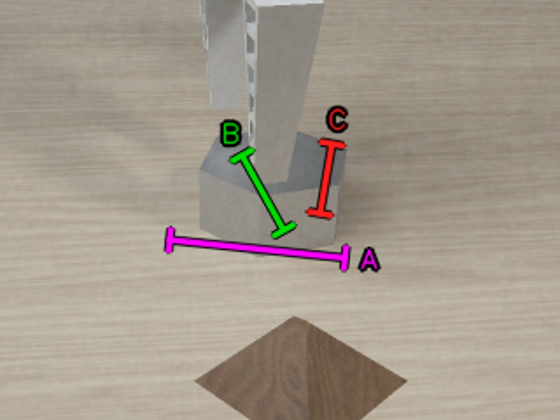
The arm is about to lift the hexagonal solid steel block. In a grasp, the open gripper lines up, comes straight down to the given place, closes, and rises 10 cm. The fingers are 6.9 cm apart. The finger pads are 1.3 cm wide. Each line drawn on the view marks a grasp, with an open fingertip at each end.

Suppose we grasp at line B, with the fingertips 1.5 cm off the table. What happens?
It's held firmly, and lifts cleanly.
